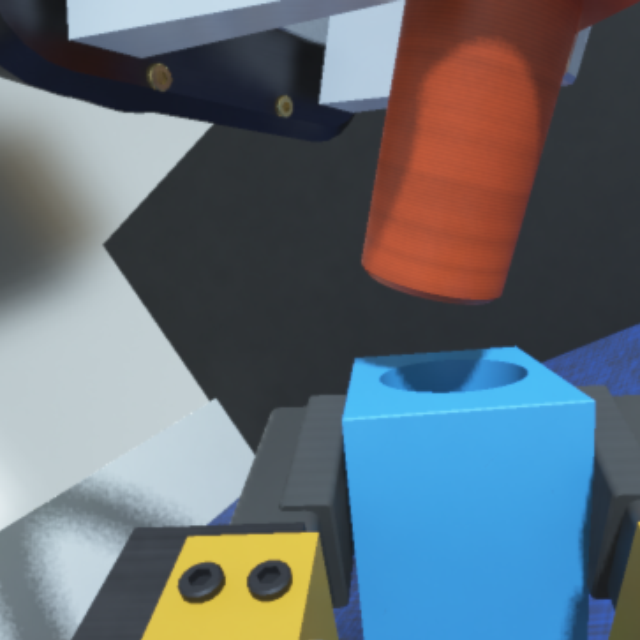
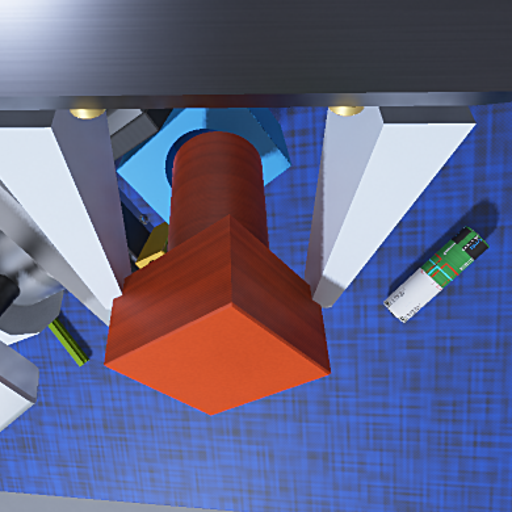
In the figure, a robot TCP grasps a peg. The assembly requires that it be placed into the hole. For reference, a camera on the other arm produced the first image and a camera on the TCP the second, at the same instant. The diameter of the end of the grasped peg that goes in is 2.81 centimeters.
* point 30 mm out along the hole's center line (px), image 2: (201, 206)
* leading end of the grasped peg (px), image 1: (430, 283)
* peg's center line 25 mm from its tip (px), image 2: (218, 223)
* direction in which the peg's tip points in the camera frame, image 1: [-0.21, 0.88, 0.43]

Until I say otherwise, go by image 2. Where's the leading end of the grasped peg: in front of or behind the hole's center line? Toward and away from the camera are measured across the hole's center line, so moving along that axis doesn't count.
in front
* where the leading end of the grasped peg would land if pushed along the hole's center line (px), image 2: (218, 148)
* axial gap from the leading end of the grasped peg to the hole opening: 16.7 mm
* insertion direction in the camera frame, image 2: [0.02, -0.61, 0.80]

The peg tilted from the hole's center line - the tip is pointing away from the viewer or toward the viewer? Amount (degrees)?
18° toward

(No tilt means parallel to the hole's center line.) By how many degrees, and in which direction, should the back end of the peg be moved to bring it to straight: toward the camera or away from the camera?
18°, toward the camera

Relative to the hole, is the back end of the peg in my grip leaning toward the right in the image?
Yes

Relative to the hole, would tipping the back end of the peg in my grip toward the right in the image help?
No
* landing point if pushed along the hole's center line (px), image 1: (434, 366)
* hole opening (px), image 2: (205, 169)
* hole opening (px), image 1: (453, 374)
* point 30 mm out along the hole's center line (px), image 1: (446, 207)
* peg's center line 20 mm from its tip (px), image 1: (454, 175)
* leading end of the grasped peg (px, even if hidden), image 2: (217, 166)
